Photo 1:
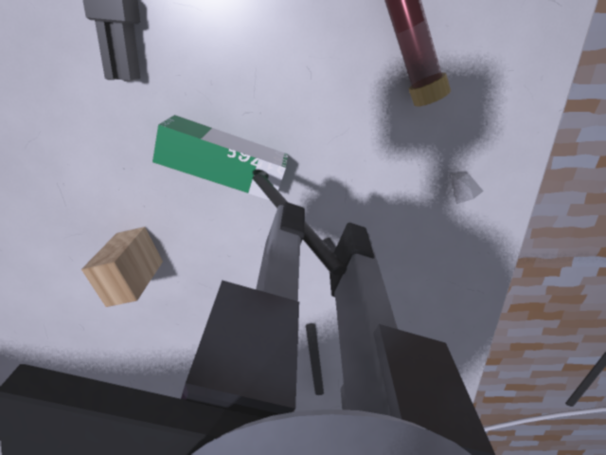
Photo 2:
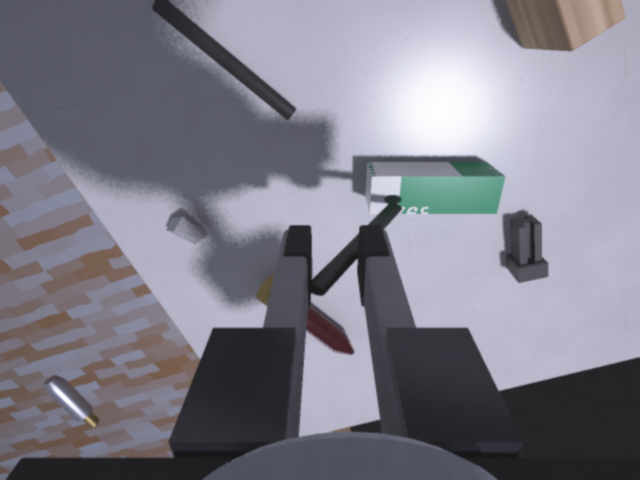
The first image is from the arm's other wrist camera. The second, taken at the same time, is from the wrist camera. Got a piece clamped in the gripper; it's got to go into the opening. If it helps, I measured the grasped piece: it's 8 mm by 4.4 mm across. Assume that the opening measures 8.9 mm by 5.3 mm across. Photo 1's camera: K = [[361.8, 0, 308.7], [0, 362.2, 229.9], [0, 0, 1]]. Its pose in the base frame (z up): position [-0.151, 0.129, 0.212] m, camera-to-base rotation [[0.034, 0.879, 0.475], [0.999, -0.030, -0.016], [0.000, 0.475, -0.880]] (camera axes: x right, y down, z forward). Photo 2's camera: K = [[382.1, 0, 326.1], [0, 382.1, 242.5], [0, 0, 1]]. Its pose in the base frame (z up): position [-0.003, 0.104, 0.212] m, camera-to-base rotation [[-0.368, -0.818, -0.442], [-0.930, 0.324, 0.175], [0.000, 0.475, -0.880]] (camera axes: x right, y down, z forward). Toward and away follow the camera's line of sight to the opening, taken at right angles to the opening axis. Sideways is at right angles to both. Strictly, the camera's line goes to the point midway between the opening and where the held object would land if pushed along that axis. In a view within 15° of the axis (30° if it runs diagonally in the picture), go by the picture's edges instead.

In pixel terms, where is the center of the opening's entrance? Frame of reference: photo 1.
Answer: (260, 174)
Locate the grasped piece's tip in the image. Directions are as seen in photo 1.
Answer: (259, 177)
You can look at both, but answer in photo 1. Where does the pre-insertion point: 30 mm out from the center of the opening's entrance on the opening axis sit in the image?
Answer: (253, 196)
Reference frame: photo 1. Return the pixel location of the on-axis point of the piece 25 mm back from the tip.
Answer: (278, 200)
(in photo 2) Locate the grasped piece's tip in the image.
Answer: (395, 206)
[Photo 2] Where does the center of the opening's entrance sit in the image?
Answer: (392, 199)
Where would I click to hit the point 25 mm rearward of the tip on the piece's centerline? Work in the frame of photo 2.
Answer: (375, 227)
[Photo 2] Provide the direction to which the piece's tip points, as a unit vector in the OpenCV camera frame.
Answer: [0.49, -0.44, 0.75]
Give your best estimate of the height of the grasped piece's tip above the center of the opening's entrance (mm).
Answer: 7.4
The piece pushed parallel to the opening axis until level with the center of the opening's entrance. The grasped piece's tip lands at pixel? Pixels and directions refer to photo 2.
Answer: (392, 201)
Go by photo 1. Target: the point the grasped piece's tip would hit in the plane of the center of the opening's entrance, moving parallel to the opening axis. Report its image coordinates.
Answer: (260, 173)
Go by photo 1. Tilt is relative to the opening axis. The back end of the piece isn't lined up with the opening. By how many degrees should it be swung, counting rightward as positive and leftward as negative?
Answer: -29°
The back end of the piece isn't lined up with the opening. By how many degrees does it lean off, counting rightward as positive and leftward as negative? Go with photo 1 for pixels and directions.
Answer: +29°
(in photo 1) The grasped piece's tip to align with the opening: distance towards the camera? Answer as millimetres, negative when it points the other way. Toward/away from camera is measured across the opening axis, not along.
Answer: -0.8
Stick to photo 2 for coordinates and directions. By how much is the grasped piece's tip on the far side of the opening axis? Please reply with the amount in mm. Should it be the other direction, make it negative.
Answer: 0.9
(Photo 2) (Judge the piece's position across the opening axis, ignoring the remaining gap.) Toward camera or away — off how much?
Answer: 0.9 mm away from the camera.
